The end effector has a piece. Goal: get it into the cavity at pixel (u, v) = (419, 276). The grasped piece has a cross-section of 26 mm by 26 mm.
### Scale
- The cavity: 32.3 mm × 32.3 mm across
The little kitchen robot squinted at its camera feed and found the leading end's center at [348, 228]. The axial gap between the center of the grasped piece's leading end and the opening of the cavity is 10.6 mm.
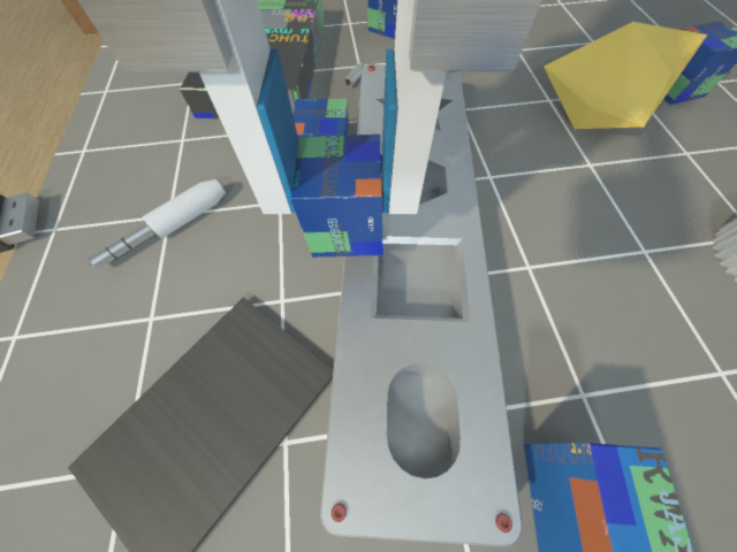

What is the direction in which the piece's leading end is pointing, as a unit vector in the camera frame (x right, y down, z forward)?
[0.05, 0.48, 0.88]

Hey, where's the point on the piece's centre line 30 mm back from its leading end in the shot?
[338, 168]

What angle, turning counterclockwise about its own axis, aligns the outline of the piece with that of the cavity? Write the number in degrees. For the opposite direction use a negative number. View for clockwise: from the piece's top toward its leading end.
-3

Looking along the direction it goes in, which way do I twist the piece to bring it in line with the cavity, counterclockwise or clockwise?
Twist it 3° clockwise.

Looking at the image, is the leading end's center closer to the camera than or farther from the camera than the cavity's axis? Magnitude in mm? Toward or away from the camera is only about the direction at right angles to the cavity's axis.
farther, 13.7 mm

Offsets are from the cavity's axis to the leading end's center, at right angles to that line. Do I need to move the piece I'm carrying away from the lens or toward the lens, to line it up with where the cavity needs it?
I need to move it toward the lens.

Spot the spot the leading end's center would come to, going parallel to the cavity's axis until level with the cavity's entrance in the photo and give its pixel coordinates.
[350, 243]

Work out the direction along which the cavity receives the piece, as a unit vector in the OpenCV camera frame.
[0.02, 0.46, 0.89]

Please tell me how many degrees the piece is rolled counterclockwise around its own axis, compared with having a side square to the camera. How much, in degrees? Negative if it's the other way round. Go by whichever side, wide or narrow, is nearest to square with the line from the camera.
-10

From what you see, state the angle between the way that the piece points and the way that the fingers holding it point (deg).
3°

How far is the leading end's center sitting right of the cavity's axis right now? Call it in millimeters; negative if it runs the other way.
-28.1

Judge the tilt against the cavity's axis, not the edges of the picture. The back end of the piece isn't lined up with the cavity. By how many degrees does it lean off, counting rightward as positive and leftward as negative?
-2°

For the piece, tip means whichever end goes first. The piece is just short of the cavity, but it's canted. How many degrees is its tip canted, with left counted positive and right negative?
-2°

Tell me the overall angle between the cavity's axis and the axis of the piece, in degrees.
2°
